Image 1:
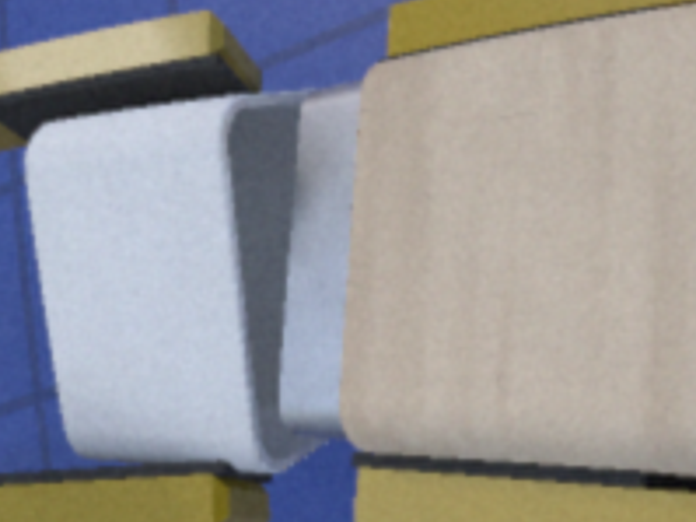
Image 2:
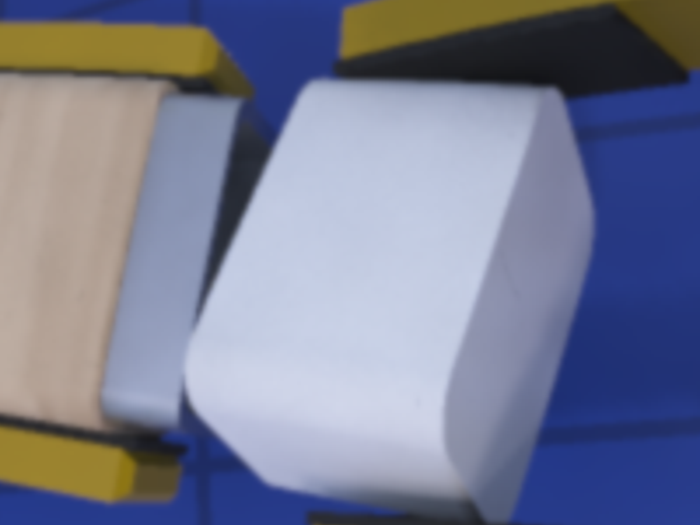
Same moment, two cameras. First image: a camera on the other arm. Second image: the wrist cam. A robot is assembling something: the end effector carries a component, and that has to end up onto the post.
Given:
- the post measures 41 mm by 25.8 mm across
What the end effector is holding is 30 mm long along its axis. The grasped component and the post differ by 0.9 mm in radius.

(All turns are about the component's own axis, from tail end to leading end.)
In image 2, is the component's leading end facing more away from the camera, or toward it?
away
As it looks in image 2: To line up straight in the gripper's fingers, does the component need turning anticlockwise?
yes
